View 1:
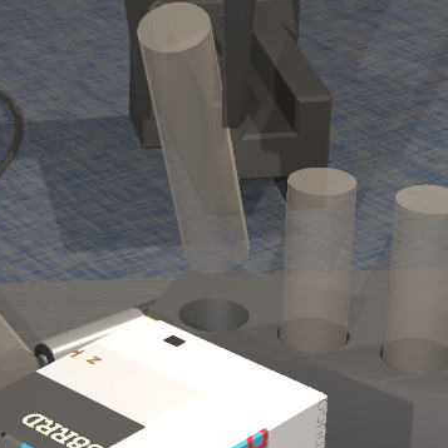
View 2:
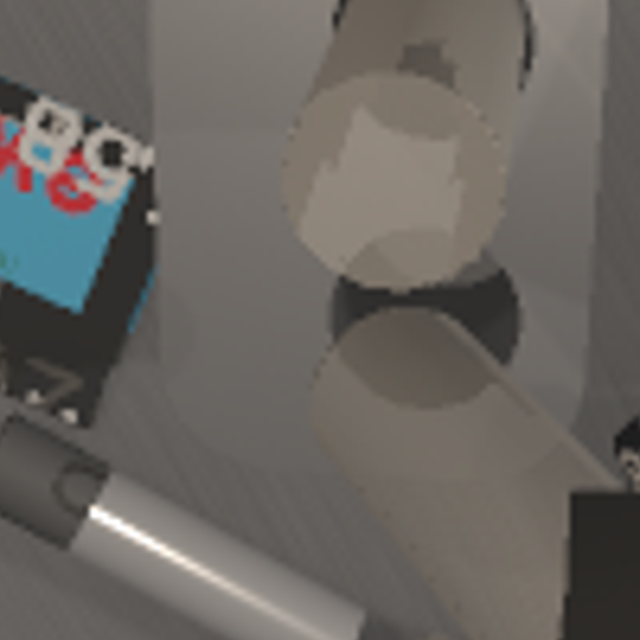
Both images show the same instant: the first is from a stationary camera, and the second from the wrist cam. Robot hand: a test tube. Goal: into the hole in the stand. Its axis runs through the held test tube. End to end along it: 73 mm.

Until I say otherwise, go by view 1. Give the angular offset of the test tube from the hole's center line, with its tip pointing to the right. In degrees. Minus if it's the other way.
8
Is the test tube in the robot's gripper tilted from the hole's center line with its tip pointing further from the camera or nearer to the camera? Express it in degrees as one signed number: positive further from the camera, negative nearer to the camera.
23
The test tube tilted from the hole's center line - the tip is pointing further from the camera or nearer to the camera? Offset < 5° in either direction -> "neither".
further
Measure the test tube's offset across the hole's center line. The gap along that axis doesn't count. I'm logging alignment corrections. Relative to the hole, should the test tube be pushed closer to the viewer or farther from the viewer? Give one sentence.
It should be pushed closer to the viewer.
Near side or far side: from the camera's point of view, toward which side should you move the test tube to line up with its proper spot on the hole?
Near side
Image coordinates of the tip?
[217, 251]
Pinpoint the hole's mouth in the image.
[213, 314]
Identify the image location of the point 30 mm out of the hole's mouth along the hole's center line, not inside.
[217, 203]
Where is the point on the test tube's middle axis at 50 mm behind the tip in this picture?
[188, 104]
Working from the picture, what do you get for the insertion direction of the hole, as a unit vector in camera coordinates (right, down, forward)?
[0.02, 0.90, 0.44]
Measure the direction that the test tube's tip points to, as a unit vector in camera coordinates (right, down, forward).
[0.21, 0.65, 0.73]
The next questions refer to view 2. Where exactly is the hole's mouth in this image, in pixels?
[425, 319]
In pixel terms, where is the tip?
[394, 390]
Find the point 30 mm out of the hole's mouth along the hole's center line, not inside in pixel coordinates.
[398, 454]
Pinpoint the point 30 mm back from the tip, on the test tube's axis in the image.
[531, 545]
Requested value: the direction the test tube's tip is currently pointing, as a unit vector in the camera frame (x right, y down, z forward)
[-0.37, -0.46, 0.80]
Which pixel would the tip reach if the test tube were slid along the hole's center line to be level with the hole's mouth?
[410, 320]
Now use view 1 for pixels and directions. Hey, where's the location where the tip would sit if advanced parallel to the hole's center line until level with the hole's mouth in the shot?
[215, 312]
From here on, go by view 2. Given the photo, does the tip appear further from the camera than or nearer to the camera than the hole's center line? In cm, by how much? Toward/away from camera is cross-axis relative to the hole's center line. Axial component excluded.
further, 0.03 cm
